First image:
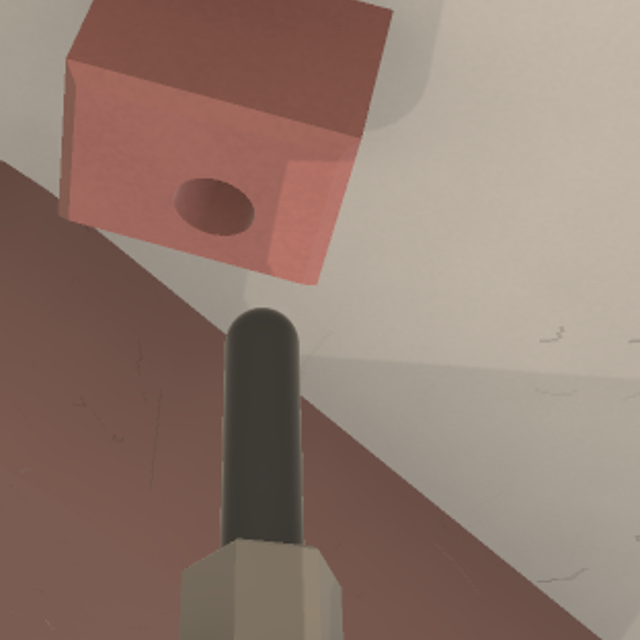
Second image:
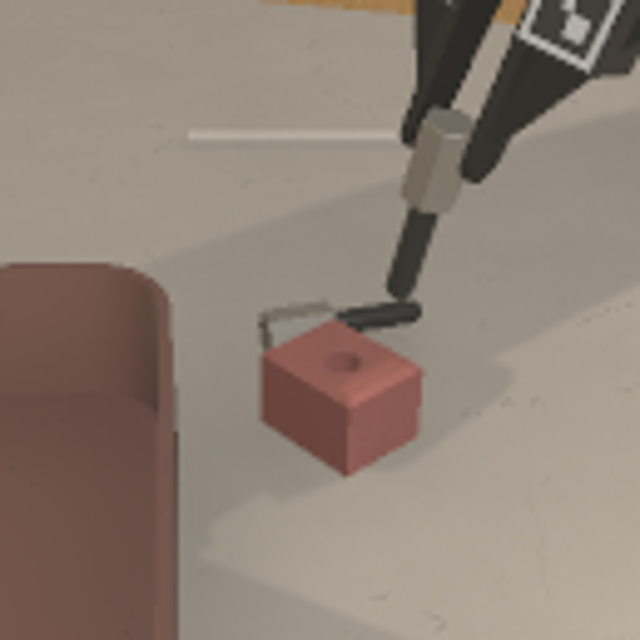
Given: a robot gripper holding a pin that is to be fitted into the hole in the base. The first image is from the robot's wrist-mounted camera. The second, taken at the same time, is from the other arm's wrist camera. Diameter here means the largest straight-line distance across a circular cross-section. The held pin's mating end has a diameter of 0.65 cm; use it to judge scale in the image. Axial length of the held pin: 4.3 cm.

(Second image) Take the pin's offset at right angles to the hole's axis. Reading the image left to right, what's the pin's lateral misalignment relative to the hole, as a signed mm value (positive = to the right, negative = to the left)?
+11.1 mm
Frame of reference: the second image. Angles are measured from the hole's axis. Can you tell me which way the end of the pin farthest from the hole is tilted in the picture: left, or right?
Right
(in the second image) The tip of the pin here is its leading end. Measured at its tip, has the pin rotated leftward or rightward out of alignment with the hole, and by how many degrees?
Leftward, 11°
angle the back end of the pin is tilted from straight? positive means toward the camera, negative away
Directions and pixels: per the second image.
+6°
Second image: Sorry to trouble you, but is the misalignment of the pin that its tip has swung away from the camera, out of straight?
Yes
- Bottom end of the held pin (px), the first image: (262, 316)
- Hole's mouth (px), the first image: (213, 207)
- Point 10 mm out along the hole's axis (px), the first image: (189, 282)
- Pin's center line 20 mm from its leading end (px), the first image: (262, 514)
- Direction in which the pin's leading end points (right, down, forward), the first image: [0.00, -0.75, 0.66]
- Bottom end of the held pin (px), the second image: (396, 296)
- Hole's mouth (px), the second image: (342, 362)
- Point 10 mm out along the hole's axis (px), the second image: (344, 324)
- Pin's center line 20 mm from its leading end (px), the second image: (421, 220)
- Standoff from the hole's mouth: 17.4 mm
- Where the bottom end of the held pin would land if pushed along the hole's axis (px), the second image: (392, 363)
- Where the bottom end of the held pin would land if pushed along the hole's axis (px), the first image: (301, 176)
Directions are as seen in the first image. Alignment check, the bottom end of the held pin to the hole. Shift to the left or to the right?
Left
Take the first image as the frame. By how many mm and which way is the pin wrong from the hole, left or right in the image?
7.4 mm right
